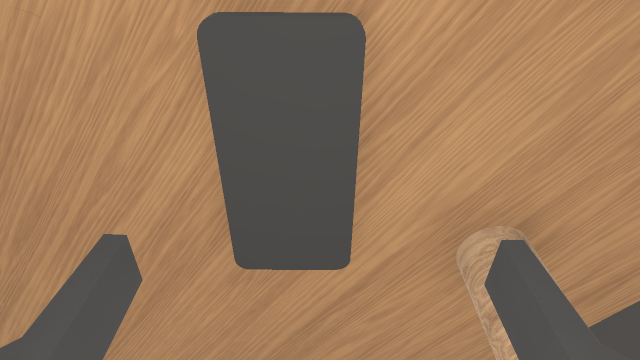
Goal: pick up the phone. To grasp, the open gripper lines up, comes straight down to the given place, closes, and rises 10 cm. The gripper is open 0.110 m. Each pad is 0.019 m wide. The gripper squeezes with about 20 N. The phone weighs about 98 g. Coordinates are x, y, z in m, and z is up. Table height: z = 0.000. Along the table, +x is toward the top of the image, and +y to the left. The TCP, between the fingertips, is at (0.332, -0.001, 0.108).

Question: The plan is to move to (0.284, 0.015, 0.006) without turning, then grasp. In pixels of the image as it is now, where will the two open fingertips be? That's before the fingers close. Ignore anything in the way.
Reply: (199, 193) and (380, 196)

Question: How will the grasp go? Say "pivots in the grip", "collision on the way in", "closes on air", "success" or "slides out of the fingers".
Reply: success

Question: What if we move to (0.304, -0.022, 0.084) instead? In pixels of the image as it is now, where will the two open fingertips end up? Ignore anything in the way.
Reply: (231, 264) and (504, 268)

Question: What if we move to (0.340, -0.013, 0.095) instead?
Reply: (181, 213) and (517, 218)

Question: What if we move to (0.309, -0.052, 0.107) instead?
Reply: (303, 305) and (619, 309)

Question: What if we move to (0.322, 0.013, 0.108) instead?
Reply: (101, 282) and (440, 286)

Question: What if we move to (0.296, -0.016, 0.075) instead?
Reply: (224, 262) and (477, 265)

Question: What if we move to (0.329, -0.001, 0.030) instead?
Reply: (202, 146) and (429, 149)

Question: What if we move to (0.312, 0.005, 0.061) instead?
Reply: (177, 213) and (426, 216)

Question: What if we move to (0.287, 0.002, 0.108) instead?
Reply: (161, 345) and (454, 348)
